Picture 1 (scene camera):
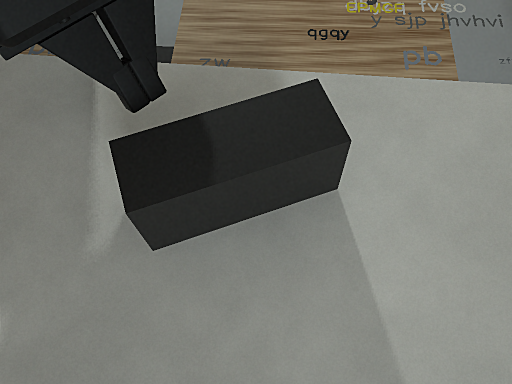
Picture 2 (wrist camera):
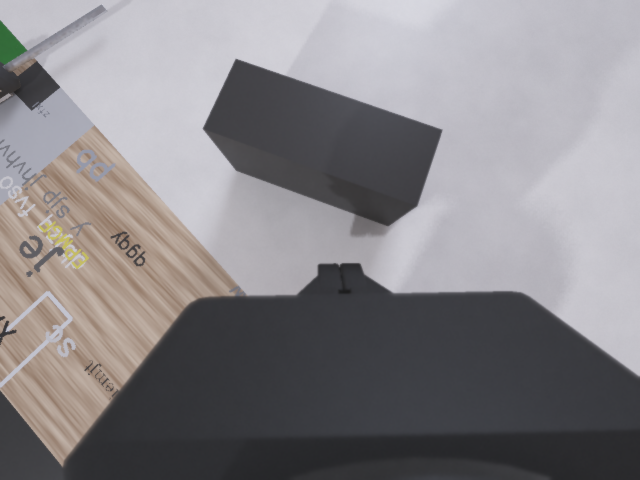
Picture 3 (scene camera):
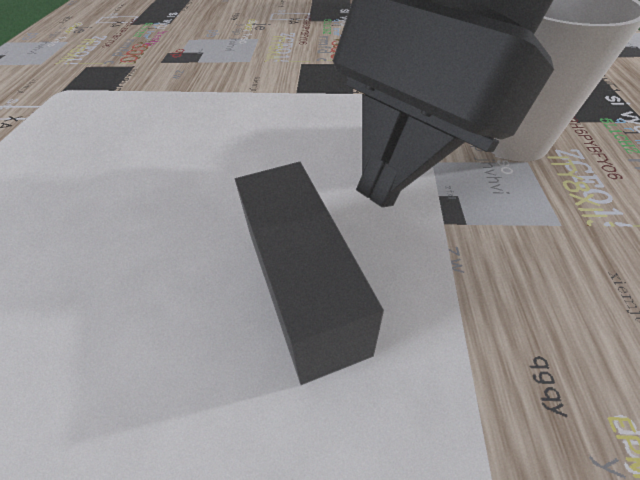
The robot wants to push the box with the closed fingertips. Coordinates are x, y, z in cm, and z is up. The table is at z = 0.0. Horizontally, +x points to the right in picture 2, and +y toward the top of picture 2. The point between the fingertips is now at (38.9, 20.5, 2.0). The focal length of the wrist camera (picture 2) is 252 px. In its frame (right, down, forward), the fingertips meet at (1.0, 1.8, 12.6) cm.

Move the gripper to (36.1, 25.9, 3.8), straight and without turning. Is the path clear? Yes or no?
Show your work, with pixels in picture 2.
Path of the gripper's tip: (339, 274) to (279, 157)
Height above the table: 2.0 cm to 3.8 cm
After 4.6 cm, a finger hits the box at (317, 177).
Answer: No
